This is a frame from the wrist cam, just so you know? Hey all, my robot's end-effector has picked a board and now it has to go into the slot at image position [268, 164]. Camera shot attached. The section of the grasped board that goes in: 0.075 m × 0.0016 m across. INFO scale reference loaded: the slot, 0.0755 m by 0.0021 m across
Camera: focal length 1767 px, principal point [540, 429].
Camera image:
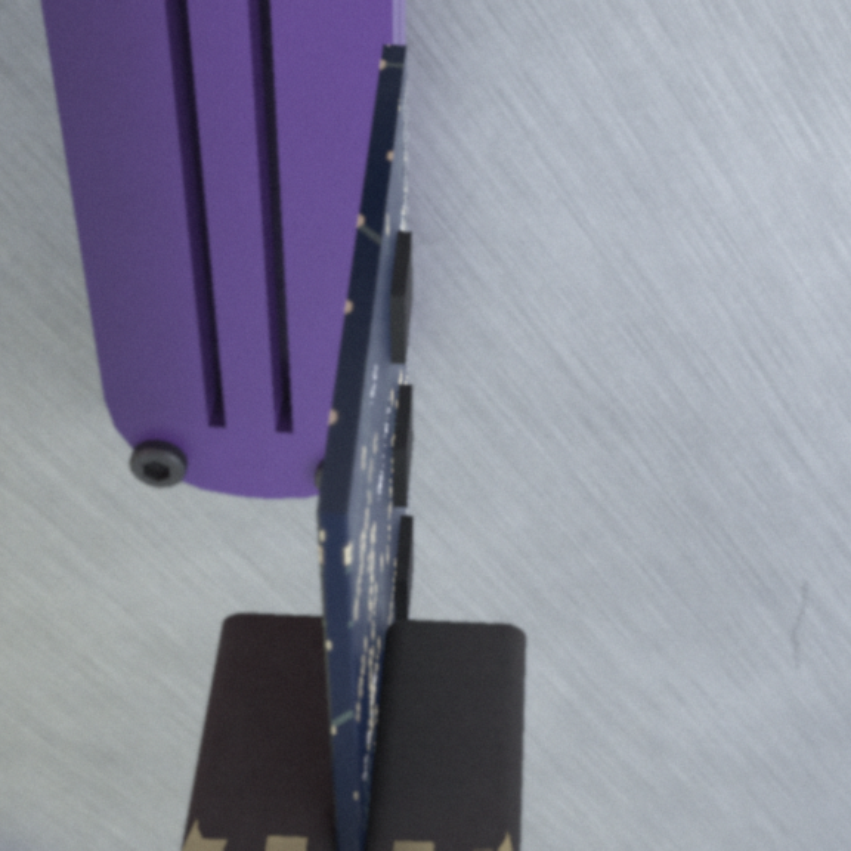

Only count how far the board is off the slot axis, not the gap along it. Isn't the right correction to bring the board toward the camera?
No
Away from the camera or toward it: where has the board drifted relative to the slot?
Toward it
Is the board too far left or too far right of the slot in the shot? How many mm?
Right, 16.3 mm
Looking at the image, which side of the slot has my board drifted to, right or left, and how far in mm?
Right, 16.3 mm
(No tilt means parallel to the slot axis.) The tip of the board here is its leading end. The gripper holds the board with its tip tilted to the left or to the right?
The tip is tilted to the left.
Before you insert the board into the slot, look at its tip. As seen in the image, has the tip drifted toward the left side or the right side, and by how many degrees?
The left side, 2 degrees
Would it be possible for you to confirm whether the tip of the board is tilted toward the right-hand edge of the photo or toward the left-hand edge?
It is tilted toward the left-hand edge.
